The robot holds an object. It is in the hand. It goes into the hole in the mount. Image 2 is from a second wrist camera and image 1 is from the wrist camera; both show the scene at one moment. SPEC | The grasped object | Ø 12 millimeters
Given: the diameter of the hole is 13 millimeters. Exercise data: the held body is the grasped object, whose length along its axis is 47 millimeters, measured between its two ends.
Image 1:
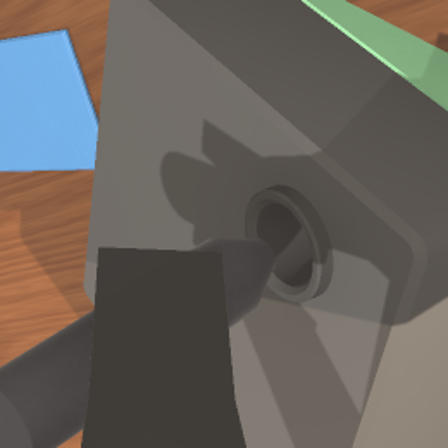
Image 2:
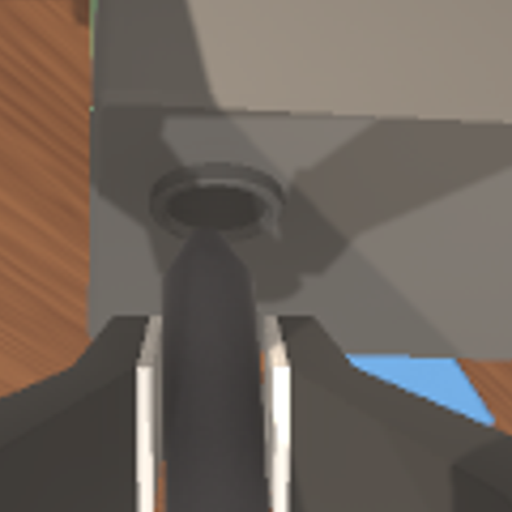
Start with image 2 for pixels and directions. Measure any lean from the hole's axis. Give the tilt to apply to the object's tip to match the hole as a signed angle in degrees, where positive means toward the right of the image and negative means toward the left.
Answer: +2°
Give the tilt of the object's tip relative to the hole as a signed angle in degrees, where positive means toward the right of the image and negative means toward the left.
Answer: -2°
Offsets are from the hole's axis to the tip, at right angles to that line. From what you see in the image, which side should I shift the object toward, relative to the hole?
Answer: The right
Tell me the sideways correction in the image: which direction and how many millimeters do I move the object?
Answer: Right, 1.5 mm
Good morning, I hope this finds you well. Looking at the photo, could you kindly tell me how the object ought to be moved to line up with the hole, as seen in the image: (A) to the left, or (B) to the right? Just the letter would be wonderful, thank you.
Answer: B
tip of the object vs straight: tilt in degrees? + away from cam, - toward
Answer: +10°
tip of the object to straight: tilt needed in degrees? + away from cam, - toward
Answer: -10°
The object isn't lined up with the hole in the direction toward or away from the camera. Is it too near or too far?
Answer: Too near
